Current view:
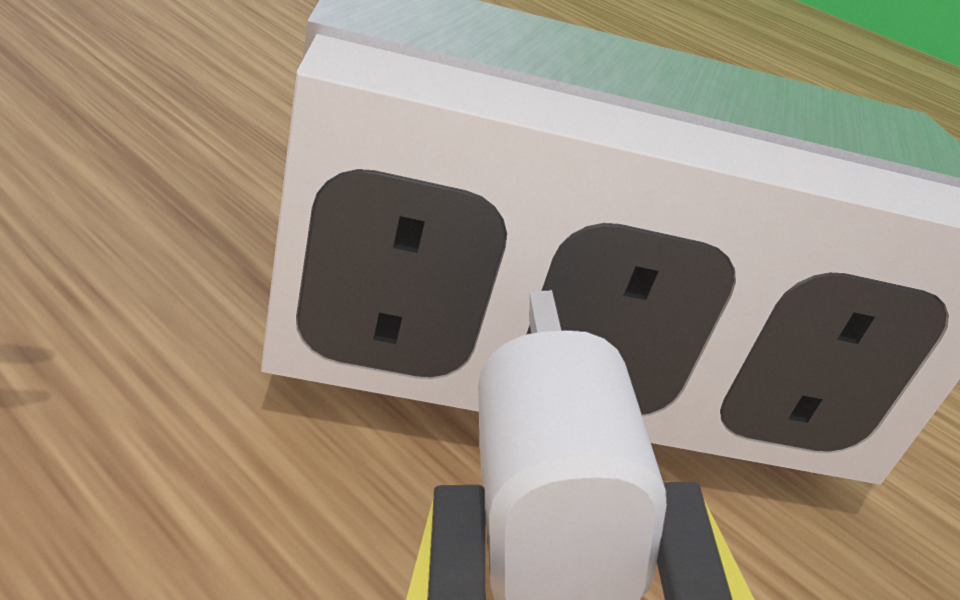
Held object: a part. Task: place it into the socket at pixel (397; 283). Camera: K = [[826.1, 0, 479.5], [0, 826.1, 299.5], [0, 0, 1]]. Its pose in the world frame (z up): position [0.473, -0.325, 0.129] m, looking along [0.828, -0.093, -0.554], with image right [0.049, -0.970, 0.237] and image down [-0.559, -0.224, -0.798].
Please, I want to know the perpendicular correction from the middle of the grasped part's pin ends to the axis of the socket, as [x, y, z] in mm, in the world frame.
[-1.4, 28.4, 3.7]
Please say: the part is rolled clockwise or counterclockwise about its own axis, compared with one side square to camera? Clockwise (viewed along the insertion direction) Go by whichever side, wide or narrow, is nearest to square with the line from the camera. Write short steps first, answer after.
Across its tip, its midline runs from (528, 351) to (549, 350)
Square to the camera, that would run from (528, 353) to (549, 349)
So it's rolled about 10° clockwise
So: clockwise
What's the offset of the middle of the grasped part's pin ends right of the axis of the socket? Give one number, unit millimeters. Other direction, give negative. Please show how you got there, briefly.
Tip at (538, 351), socket at (397, 283)
Gap along the axis ≈ 7.7 mm
Pushed straight in, it lands at (536, 327)
Its miss has a component of 139.5 px right
Scale that way ≈ 5.16 px/mm
Offset = 139.5 / 5.16 = 27.0 mm
So: 27.0
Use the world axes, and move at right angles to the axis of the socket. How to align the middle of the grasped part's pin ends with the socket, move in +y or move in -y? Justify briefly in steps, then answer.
Move right ≈ -27.0 mm, along [0.05, -0.98, 0.21]
Move away from the camera ≈ -9.6 mm, along [0.01, -0.21, -0.98]
y: -27.0 × -0.98 + -9.6 × -0.21 = 28.5 mm
So: +y
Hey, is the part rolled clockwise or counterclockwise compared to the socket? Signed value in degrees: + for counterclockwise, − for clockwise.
15
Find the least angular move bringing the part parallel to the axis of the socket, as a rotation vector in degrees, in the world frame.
[0, -1, -3]
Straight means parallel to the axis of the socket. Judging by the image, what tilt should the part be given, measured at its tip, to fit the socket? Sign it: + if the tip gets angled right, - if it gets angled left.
3°
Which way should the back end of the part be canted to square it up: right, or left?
It should be canted left.
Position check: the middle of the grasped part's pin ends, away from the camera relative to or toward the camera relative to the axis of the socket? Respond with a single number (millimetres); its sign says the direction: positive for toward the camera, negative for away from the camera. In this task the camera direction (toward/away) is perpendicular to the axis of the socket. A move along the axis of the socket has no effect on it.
-9.6
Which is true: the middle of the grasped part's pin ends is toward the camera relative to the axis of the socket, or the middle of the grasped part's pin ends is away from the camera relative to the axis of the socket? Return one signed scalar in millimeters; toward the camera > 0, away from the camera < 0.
-9.6
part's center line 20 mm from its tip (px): (552, 424)
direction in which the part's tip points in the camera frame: [-0.06, -0.57, 0.82]
